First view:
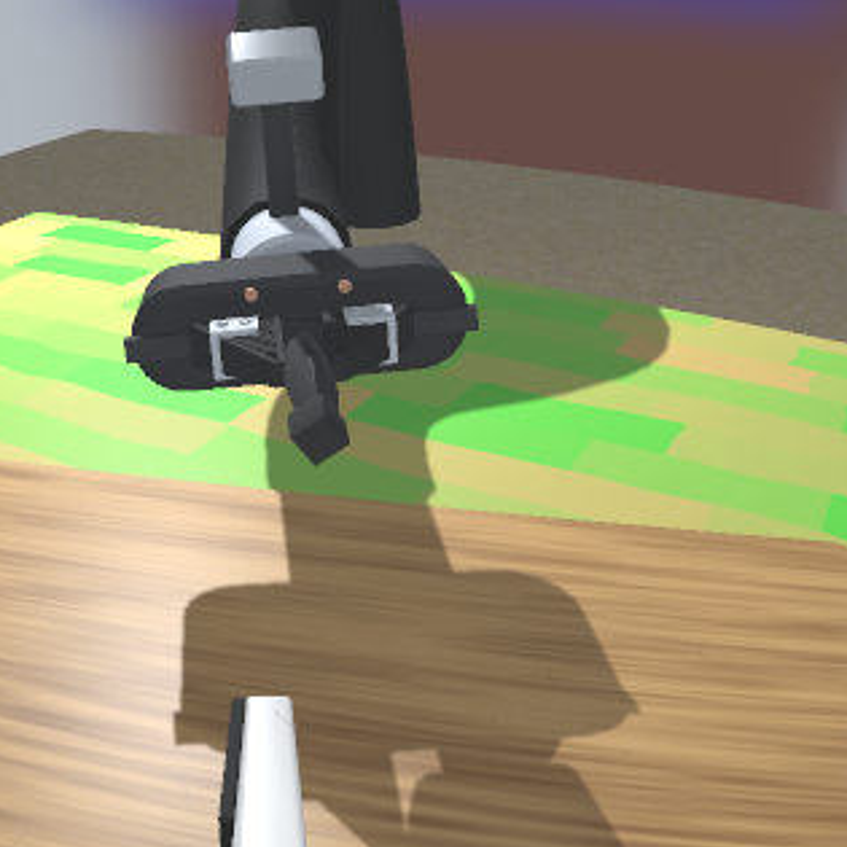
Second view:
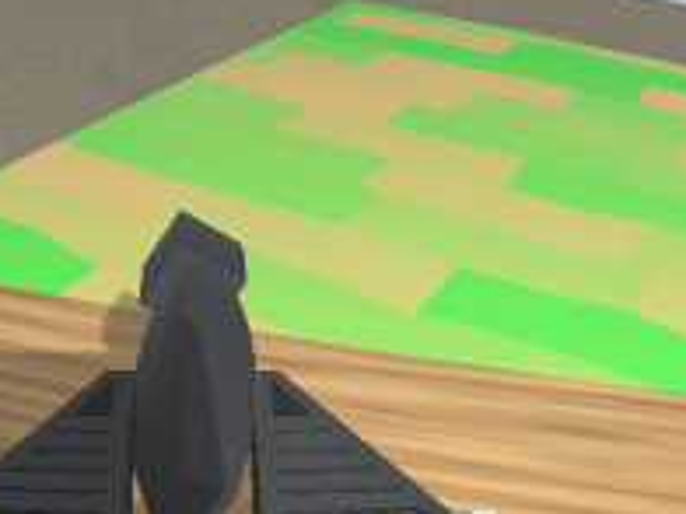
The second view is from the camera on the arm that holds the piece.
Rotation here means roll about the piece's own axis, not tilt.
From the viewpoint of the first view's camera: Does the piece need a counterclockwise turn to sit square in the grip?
no
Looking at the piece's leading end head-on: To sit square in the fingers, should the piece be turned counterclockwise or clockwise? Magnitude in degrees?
clockwise, 32°
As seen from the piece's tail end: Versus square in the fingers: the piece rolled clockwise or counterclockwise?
clockwise
